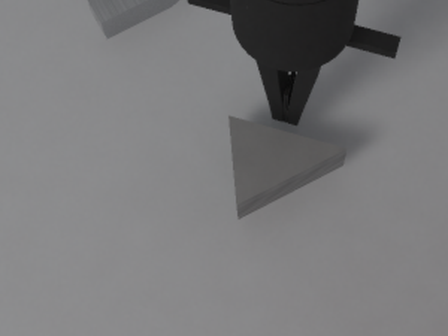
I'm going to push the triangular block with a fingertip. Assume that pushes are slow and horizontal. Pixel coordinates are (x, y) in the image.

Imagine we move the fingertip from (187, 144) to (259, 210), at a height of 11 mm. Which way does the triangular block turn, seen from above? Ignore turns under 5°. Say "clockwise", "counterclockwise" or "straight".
counterclockwise
